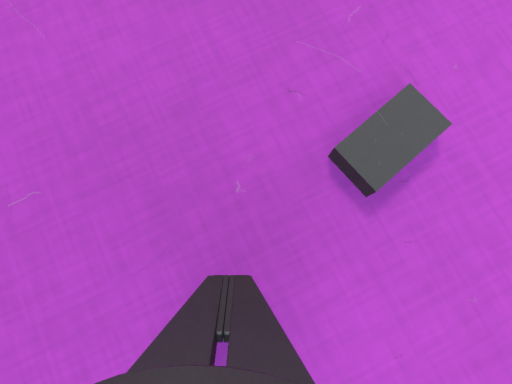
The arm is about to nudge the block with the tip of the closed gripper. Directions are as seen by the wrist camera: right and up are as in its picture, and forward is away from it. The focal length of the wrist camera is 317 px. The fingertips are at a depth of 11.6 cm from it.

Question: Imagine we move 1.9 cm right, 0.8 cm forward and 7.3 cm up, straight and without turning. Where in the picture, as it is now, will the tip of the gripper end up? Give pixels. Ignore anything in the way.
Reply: [279, 85]

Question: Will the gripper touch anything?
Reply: No.
